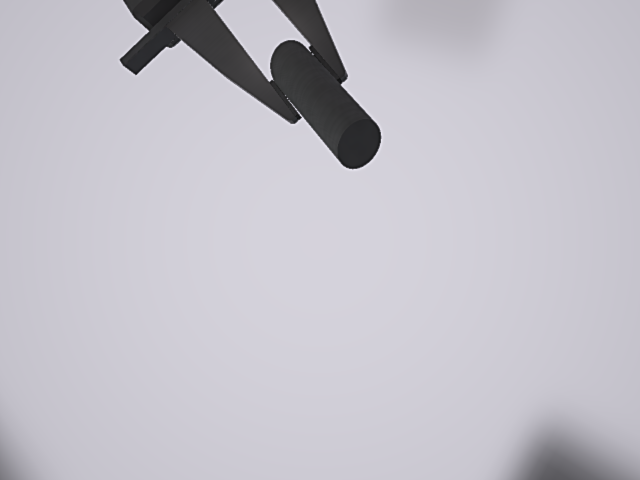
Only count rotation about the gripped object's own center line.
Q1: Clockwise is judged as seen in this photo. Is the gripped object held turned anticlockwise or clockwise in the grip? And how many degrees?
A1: clockwise, 8 degrees
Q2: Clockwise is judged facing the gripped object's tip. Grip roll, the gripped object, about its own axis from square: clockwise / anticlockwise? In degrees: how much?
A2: clockwise, 8 degrees
